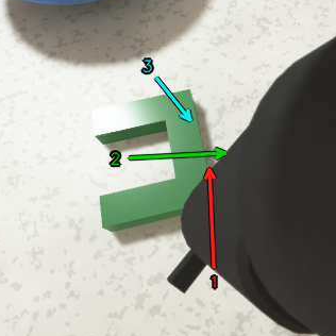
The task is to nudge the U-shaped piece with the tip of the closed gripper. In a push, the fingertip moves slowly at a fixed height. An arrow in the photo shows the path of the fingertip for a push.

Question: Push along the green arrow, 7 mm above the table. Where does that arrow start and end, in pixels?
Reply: From [129, 158] to [224, 153]

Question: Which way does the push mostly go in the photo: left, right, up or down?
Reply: right

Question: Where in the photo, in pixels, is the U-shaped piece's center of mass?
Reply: [161, 155]

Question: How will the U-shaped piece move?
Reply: It slides along with almost no turn.
